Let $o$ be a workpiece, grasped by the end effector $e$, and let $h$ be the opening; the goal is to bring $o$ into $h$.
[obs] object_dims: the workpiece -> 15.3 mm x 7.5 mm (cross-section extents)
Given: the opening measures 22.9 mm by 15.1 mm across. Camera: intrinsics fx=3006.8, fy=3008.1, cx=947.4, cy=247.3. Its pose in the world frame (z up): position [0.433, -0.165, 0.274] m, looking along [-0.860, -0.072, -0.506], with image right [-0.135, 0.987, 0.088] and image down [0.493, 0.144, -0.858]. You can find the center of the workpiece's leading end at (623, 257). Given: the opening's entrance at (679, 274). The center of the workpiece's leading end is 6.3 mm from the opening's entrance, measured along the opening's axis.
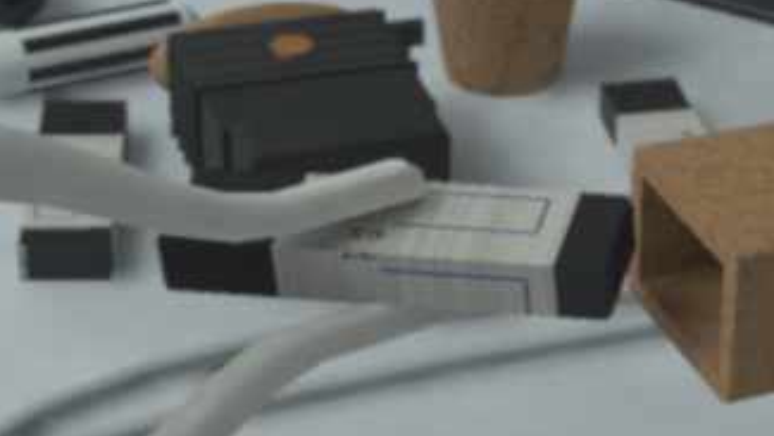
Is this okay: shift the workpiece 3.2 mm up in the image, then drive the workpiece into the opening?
Not yet. That move goes the wrong way. Swing the workpiece's back end 15° down in the image and 33° toward the camera, pivoting on its tip. Roll it 4° counterclockwise, as seen from its back end. Move the workpiece 3.2 mm down in the image. Then slide it straight in.
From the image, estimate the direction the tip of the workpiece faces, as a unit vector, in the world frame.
[-0.02, 1.00, 0.08]
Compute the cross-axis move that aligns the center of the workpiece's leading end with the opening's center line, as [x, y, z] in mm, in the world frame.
[2.0, 1.6, -2.2]
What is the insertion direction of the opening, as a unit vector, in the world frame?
[-0.61, 0.80, 0.00]
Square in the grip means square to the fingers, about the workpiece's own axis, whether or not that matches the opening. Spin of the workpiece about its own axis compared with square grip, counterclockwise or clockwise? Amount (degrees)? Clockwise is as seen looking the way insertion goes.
clockwise, 23°
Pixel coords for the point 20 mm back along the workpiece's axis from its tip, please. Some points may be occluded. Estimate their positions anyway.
(459, 246)
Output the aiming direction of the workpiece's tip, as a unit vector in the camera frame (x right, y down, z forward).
[0.99, 0.07, -0.09]
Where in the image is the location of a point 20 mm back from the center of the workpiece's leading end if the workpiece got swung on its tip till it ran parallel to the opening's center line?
(465, 289)
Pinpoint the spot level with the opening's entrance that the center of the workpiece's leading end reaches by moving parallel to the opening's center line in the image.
(671, 248)
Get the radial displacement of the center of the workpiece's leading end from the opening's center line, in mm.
3.4 mm
